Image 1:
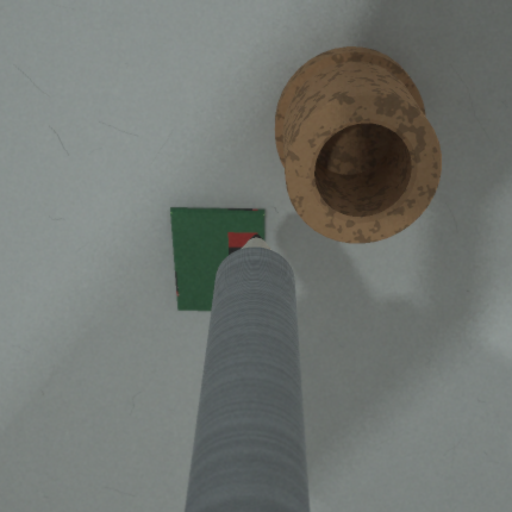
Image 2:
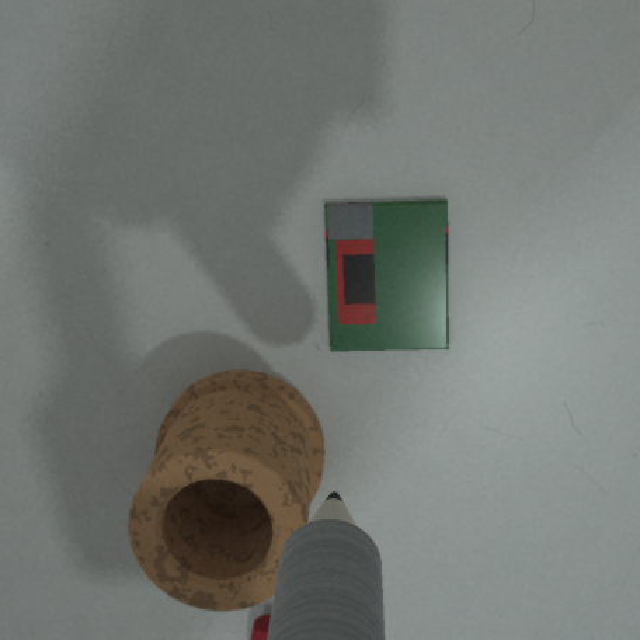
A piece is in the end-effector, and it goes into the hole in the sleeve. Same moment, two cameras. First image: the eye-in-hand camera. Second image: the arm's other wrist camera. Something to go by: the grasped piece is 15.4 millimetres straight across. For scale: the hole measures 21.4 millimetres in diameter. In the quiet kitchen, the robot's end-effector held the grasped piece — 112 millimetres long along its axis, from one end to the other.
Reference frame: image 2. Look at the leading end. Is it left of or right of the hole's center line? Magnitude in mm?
19.9 mm right

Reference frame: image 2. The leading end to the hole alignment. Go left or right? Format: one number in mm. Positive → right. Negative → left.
-19.9

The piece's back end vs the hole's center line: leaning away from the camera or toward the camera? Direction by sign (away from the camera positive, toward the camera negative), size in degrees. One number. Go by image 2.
0

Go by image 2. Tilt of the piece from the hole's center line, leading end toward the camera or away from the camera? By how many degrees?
0°

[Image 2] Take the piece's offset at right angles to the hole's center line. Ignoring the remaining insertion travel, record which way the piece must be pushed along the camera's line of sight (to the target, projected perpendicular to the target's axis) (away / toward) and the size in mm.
Away, 16.9 mm

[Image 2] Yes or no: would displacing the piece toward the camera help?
No
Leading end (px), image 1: (256, 237)
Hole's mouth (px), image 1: (363, 173)
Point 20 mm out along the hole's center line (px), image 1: (375, 211)
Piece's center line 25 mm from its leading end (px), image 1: (254, 297)
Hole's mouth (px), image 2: (216, 533)
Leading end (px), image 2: (334, 495)
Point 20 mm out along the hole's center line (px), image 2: (194, 603)
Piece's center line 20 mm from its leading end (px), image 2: (330, 566)
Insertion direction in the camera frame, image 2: [0.05, -0.20, 0.98]
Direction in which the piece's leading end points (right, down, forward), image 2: [0.05, -0.20, 0.98]
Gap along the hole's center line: 7.4 mm
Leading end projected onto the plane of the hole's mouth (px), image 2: (335, 473)
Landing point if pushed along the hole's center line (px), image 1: (257, 222)

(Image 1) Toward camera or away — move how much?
8.0 mm toward the camera.

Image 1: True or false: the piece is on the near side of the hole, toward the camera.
False
